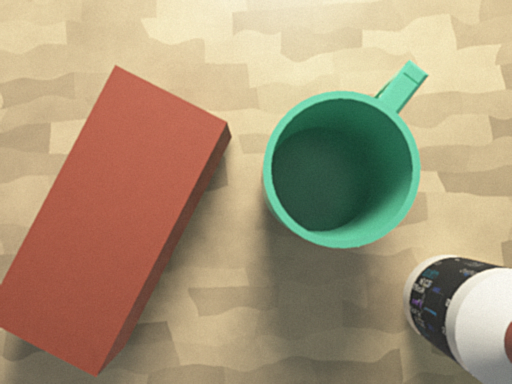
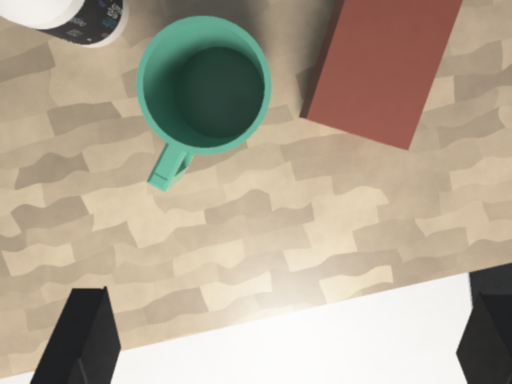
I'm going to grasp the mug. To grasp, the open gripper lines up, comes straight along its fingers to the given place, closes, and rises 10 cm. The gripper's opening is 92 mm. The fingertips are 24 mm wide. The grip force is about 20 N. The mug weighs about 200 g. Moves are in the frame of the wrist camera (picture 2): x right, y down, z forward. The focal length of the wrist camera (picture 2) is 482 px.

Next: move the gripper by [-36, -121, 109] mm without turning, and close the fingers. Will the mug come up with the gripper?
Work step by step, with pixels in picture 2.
Open fingertips: [106, 11] and [294, 13]
Their height above the table: 105 mm
Way in: clear.
Between the pads: nothing. They close 5 mm short of it.
Answer: No

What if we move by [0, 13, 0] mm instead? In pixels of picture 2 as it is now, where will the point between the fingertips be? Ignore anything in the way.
[289, 370]

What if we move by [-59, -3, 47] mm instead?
[117, 276]

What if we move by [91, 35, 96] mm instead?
[472, 340]

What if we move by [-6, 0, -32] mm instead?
[269, 364]

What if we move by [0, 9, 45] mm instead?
[280, 313]

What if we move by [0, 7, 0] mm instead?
[289, 346]

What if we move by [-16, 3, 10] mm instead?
[231, 323]

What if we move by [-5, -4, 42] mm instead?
[265, 278]
